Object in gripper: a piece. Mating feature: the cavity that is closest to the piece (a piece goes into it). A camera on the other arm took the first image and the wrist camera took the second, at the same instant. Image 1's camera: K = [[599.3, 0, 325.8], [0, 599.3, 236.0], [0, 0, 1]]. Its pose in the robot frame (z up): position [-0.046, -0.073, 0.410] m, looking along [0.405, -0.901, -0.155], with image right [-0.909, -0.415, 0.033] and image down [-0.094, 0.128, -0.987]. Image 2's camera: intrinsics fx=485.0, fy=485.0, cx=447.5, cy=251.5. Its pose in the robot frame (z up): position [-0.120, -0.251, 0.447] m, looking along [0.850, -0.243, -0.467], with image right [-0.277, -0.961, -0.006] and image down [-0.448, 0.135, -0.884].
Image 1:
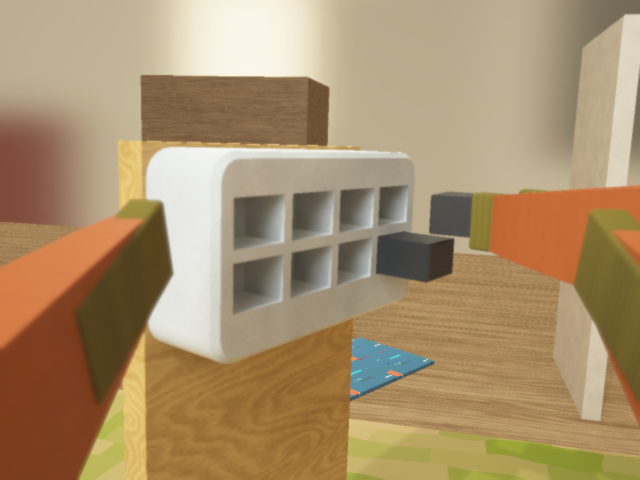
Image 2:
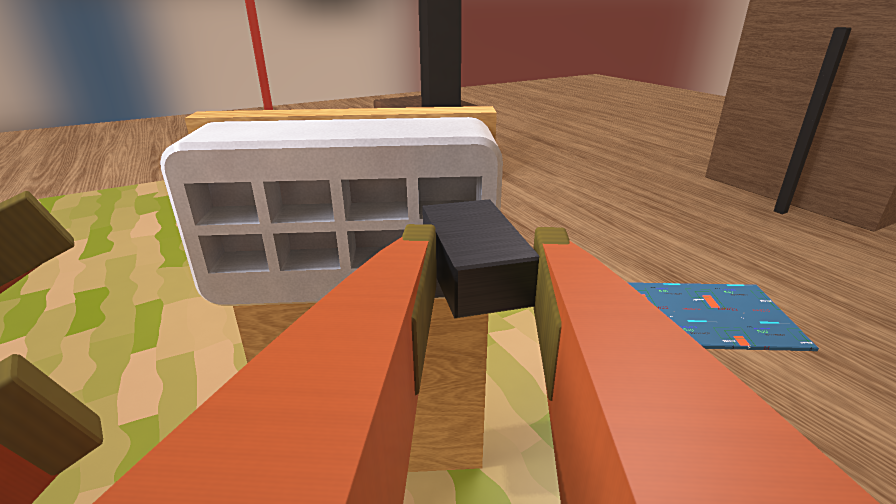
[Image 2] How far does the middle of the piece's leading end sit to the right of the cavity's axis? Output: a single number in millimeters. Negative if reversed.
0.5

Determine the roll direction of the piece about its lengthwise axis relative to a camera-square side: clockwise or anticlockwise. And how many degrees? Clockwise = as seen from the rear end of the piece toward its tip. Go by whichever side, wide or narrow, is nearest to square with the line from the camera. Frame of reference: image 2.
29 degrees clockwise

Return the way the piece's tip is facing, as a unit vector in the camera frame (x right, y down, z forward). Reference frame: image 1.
[-0.89, -0.10, 0.44]

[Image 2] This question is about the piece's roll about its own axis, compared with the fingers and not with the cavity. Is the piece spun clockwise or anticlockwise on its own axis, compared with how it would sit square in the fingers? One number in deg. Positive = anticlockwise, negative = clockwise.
0

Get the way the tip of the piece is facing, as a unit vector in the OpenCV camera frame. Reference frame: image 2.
[-0.24, -0.45, 0.86]

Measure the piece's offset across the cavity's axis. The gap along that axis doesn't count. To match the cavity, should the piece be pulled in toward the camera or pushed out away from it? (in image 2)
Pulled in

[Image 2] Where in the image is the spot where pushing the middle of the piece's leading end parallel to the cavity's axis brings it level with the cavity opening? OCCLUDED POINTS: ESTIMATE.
[452, 200]

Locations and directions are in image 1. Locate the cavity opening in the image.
[393, 205]

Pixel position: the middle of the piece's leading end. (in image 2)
[456, 223]

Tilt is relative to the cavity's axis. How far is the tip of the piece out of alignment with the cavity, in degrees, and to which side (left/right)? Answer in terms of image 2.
10 degrees, left

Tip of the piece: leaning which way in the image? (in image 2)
Left

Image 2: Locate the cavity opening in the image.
[450, 198]

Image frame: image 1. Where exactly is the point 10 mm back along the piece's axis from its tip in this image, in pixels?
[464, 213]

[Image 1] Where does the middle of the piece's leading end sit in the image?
[437, 211]

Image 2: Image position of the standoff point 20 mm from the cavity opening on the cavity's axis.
[454, 222]

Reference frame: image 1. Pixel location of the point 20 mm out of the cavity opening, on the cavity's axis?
[440, 209]

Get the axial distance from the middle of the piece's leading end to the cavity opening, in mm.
18.6

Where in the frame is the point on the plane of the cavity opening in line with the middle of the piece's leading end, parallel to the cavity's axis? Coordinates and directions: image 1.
[394, 207]

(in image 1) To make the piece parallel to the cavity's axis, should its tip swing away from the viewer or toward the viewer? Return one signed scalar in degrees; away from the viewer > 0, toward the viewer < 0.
10

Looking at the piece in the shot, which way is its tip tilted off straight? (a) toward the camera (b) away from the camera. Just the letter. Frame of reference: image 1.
a
